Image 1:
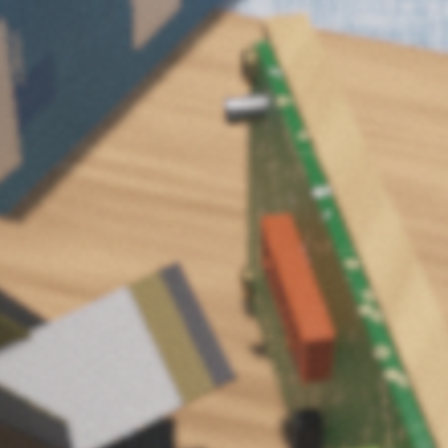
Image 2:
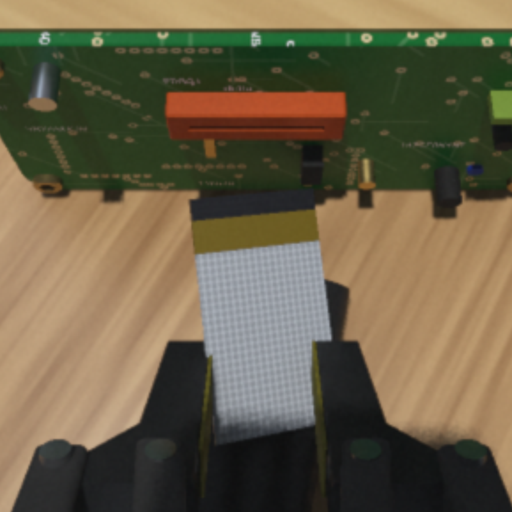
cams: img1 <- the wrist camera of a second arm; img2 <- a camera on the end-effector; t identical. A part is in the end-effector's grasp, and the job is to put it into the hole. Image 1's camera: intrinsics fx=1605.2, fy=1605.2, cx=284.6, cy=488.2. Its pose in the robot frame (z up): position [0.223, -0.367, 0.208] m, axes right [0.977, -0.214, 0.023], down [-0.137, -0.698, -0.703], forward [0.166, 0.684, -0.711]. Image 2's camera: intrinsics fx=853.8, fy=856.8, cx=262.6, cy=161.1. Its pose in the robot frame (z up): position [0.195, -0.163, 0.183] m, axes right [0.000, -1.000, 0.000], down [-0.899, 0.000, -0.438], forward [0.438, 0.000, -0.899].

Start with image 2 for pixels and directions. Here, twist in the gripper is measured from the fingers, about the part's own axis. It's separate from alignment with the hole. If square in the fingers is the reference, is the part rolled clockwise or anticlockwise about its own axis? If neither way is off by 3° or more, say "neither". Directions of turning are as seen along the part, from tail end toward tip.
Clockwise

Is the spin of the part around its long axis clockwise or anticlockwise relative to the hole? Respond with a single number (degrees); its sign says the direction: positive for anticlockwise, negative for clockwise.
-20.7

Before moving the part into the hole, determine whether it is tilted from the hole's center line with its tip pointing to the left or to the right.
Left

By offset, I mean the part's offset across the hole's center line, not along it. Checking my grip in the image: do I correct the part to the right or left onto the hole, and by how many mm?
Right, 0.6 mm

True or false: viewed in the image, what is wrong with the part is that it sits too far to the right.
False

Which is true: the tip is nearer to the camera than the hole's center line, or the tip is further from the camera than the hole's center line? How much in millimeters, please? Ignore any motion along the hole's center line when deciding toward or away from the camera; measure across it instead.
Further, 3.0 mm

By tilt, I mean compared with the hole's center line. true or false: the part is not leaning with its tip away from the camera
true

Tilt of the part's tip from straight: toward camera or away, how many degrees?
Toward, 19.4°
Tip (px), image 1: [207, 318]
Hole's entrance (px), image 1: [280, 298]
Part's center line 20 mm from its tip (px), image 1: [100, 371]
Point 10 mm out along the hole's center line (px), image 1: [221, 305]
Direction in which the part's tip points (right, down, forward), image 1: [0.90, -0.44, 0.00]
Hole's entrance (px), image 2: [256, 128]
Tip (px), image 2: [252, 193]
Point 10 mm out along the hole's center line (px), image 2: [255, 176]
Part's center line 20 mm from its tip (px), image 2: [265, 302]
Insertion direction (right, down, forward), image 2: [0.00, -0.90, 0.44]
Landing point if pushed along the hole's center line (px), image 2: [252, 135]
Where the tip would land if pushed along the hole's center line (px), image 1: [279, 309]

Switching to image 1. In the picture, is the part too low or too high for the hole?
It's too low in the picture.
